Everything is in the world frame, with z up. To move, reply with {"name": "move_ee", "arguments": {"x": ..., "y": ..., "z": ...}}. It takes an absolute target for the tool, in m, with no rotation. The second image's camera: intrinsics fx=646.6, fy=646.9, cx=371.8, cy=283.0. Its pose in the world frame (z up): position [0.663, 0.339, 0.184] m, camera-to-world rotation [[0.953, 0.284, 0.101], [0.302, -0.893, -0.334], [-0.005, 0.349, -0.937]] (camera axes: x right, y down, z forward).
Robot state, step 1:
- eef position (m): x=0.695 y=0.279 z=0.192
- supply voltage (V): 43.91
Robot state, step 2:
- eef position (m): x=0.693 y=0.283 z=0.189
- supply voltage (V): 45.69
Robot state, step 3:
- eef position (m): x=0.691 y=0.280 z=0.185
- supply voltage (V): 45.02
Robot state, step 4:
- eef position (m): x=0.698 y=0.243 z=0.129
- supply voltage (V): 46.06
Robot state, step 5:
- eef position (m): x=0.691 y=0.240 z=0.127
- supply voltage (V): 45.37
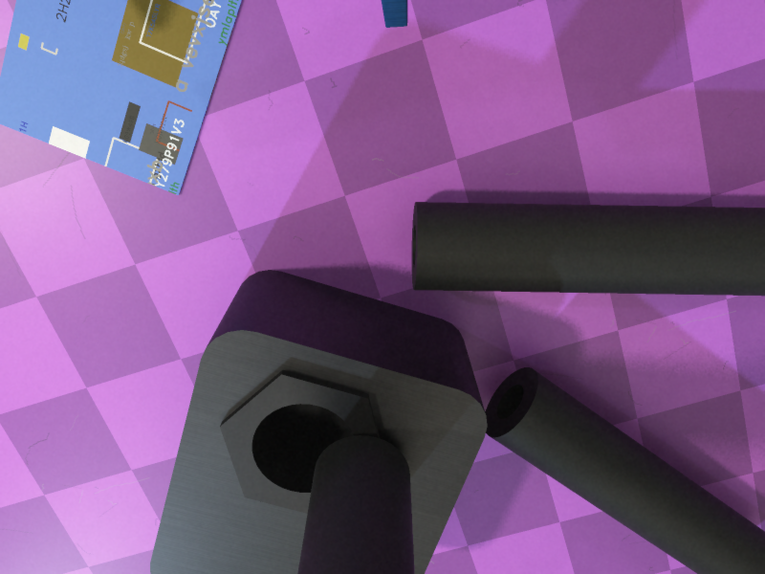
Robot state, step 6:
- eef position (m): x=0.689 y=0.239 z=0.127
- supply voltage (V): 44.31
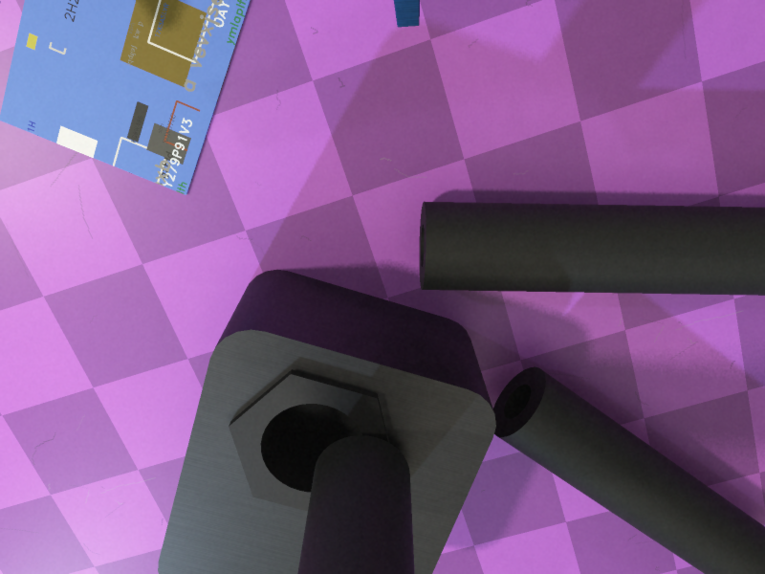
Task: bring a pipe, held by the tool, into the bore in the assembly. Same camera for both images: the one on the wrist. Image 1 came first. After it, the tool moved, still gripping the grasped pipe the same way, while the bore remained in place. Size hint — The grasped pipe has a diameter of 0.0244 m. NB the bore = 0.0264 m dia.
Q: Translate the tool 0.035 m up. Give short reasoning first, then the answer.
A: Now at x=0.689 y=0.239 z=0.127
Move by x=0.000 y=0.000 z=0.035
x: 0.689 + 0.000 = 0.689
y: 0.239 + 0.000 = 0.239
z: 0.127 + 0.035 = 0.162
So: {"name": "move_ee", "arguments": {"x": 0.689, "y": 0.239, "z": 0.162}}
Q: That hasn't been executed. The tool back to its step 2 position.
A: {"name": "move_ee", "arguments": {"x": 0.693, "y": 0.283, "z": 0.189}}
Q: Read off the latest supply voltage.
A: 44.31 V
